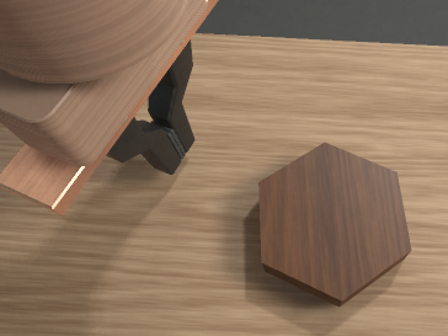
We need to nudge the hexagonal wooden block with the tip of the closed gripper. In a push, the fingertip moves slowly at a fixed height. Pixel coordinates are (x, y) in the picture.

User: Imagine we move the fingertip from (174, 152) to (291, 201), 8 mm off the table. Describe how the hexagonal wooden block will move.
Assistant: It slides along with almost no turn.
